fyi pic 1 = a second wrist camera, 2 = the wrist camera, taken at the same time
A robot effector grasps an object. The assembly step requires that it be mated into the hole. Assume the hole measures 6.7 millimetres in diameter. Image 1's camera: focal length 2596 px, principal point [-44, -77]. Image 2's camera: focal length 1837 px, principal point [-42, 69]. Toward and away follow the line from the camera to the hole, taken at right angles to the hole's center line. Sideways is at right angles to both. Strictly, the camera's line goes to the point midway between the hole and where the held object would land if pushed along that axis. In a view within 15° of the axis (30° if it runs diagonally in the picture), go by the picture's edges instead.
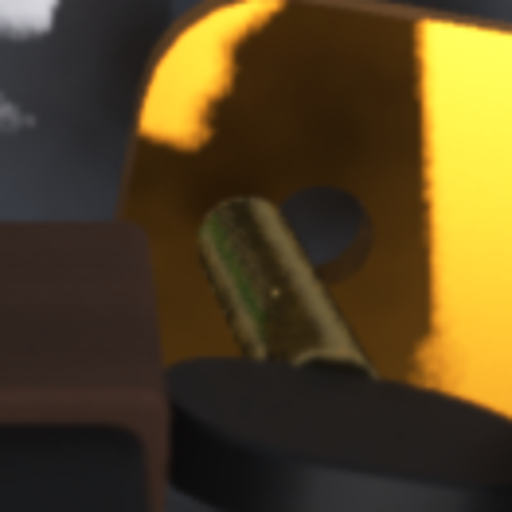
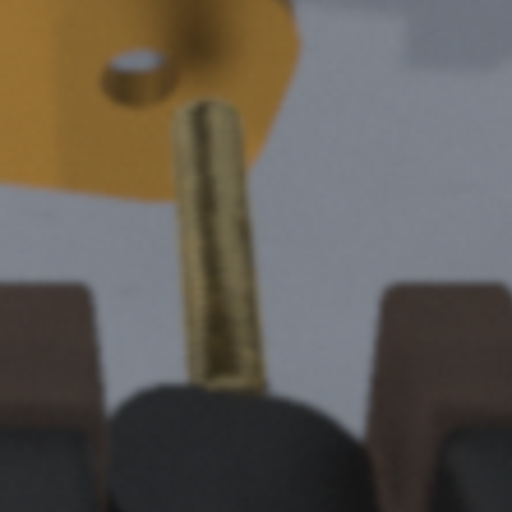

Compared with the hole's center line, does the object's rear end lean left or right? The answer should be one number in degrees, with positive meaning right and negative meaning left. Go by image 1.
1.3
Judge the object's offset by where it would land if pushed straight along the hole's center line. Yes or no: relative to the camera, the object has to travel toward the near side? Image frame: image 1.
No
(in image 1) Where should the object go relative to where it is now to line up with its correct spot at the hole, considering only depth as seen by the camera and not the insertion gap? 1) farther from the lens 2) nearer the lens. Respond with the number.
1
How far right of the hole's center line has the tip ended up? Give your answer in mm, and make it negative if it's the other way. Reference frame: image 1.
-4.4
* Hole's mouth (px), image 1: [320, 236]
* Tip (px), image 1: [244, 241]
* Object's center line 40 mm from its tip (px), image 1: [372, 489]
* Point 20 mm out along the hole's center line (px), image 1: [375, 339]
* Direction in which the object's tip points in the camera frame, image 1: [-0.04, -0.17, 0.99]
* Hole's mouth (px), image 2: [139, 80]
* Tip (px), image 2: [206, 120]
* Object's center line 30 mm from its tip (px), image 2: [230, 423]
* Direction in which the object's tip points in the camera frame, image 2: [0.04, -0.69, 0.72]
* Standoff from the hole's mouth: 3.8 mm
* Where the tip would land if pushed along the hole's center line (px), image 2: [202, 88]
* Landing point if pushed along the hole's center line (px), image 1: [236, 224]
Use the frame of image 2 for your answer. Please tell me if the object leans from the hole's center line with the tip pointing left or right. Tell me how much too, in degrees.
Right, 1.5 degrees
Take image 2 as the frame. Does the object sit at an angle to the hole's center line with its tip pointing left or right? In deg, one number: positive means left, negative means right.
-1.5
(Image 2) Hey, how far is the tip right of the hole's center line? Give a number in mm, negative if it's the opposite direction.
5.1
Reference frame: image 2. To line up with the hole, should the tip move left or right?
Left
